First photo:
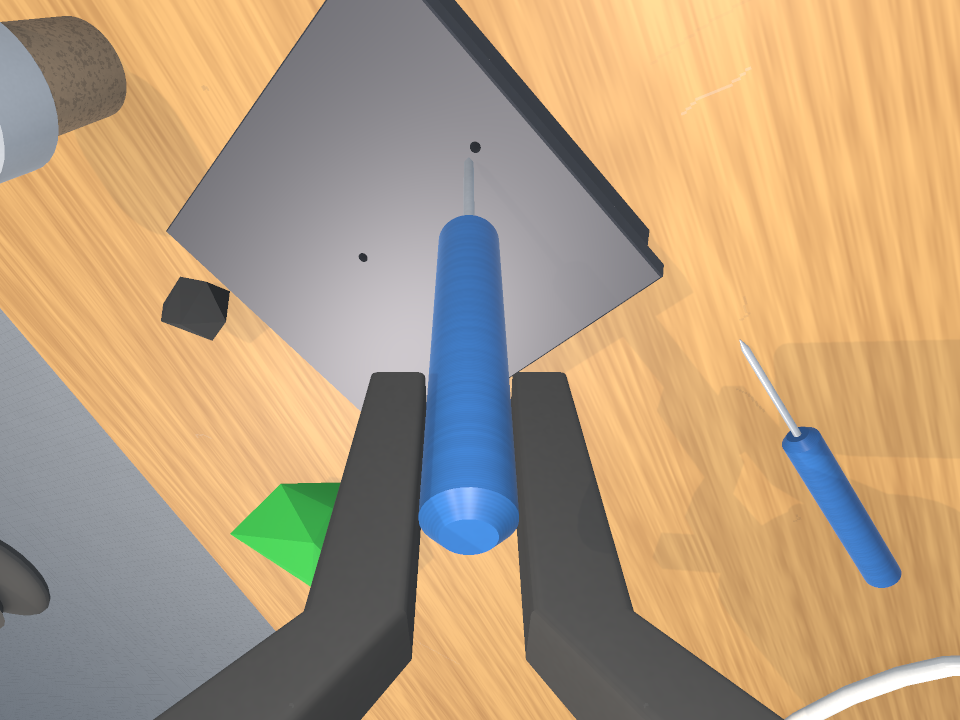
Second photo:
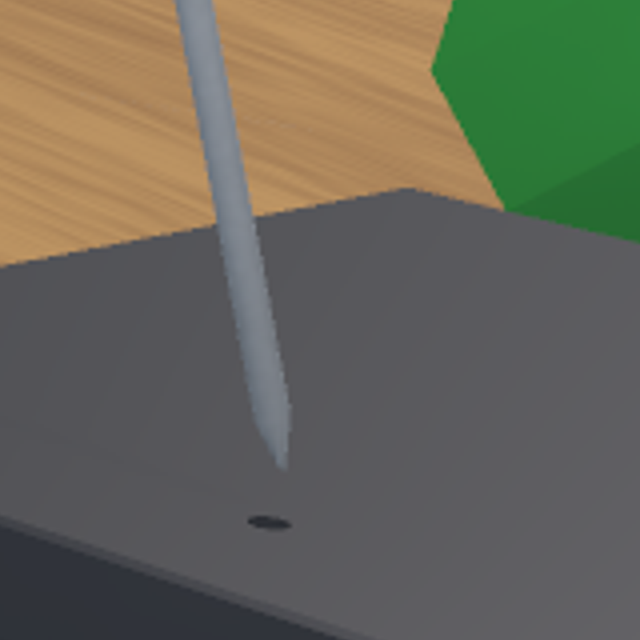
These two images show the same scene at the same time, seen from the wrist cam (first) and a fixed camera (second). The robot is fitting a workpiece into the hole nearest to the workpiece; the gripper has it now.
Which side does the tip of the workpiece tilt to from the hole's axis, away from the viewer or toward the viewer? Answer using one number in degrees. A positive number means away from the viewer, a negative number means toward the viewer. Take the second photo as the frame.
-3
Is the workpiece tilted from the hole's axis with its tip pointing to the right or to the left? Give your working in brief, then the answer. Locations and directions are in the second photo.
Tip at [282, 470]
20 mm back along its center line: [212, 98]
If it were straight, that would be at [324, 96]
The difference has a component of 111.4 px to the left
At about 19.64 px/mm, that's 111.4 / 19.64 = 5.7 mm
Its back end leans asin(5.7 / 20) = 17° that way, so its tip points to the right
Final answer: right
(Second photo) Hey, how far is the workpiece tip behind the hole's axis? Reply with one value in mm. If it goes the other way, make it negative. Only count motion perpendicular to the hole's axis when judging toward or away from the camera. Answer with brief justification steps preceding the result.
The second photo: tip at [282, 470], hole at [269, 523]
The first photo: tip at [468, 158], hole at [475, 147]
Let g be the gap along the axis, d the offset away from the second photo's camera, and s the offset to the right in the second photo
s ≈ 0.4 mm
In the second photo it looks 2.9 mm out along the axis: 0.96 g + 0.28 d = 2.9
In the first photo it looks 2.3 mm out along the axis: 0.37 g + 0.77 d + 0.52 s = 2.3
Solving: g = 2.6 mm, d = 1.5 mm
Final answer: 1.5
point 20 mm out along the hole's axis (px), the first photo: [445, 178]
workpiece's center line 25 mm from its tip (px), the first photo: [468, 216]
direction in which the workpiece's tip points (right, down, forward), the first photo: [0.00, -0.63, 0.77]
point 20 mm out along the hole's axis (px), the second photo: [310, 150]
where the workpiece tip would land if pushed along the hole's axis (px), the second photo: [277, 515]
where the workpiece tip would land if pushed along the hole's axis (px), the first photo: [472, 154]
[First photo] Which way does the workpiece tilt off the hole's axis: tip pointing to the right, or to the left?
left
